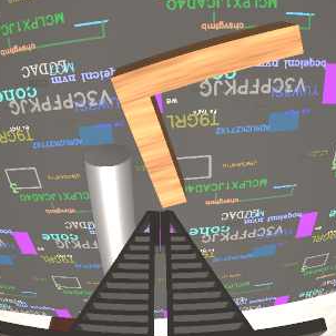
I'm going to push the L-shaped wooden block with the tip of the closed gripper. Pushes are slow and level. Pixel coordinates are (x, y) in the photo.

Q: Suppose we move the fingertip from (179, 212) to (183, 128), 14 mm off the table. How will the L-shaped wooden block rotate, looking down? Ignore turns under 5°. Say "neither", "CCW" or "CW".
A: neither

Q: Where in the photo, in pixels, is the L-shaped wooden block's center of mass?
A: (185, 97)
